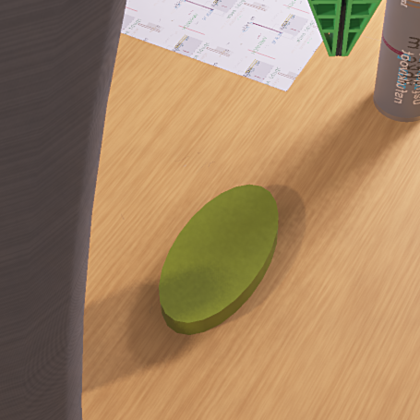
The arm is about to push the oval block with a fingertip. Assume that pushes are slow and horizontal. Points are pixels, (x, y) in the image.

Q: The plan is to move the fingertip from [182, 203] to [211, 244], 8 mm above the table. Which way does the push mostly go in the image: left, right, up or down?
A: down

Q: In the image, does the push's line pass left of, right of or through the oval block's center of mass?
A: Through it

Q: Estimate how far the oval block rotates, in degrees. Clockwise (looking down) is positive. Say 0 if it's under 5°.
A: 0
